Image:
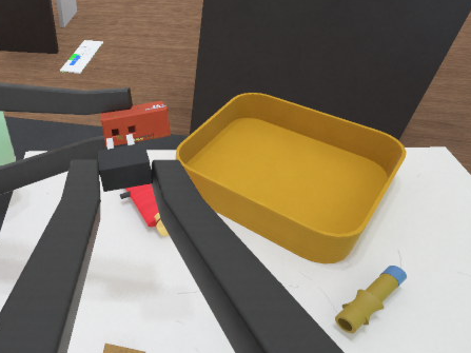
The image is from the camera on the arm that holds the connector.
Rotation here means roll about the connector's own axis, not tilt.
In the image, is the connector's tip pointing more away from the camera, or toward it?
Away

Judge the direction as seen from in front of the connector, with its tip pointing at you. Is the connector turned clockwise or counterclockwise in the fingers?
Clockwise
